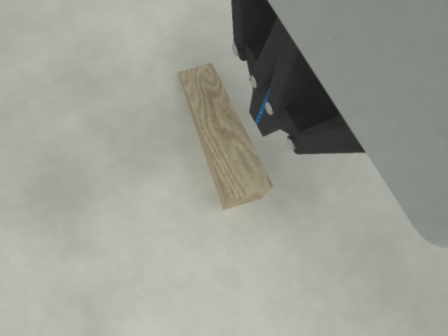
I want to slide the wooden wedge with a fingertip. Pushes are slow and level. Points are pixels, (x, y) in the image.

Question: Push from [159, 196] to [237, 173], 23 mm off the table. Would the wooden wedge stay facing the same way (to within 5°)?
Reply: No.
